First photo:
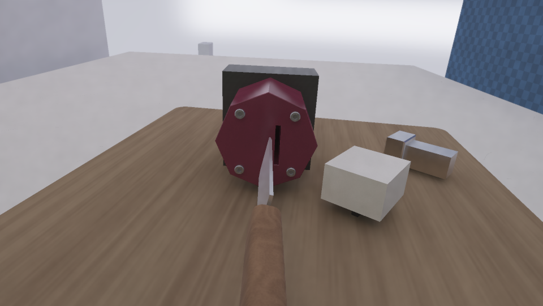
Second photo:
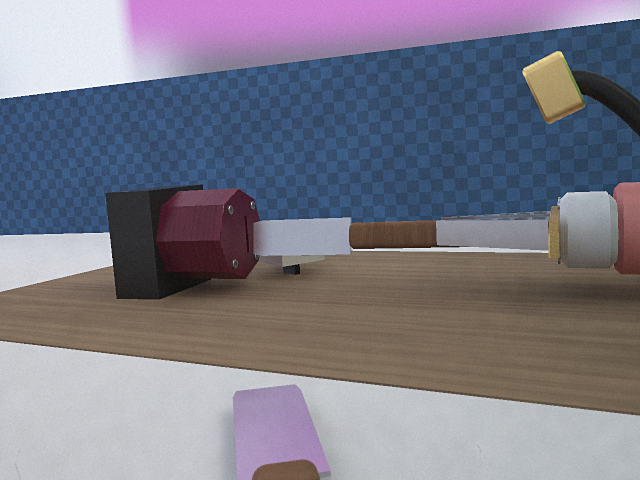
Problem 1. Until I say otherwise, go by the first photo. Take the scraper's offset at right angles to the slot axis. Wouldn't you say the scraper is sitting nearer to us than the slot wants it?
No

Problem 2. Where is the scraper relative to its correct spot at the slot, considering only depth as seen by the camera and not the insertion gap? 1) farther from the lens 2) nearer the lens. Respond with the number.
1

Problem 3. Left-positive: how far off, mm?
7.4 mm

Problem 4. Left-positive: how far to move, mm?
-7.4 mm

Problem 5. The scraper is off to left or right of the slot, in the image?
Left

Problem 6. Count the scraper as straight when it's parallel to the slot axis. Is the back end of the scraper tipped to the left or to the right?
right

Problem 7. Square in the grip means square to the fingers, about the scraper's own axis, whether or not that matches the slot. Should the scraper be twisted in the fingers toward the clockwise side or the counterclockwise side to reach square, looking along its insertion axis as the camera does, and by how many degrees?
the counterclockwise side, 12 degrees

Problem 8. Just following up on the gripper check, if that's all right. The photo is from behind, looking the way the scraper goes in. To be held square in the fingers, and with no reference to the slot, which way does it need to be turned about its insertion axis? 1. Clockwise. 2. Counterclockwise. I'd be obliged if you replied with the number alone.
2

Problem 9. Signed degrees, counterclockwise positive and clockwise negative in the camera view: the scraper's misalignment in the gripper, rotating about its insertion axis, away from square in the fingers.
-12°

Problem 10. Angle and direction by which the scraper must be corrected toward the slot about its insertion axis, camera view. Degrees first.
12° counterclockwise

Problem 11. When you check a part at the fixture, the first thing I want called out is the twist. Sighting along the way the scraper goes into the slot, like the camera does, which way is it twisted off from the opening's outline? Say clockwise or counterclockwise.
clockwise

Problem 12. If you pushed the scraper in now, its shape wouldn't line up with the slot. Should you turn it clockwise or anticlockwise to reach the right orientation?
Turn it anticlockwise.
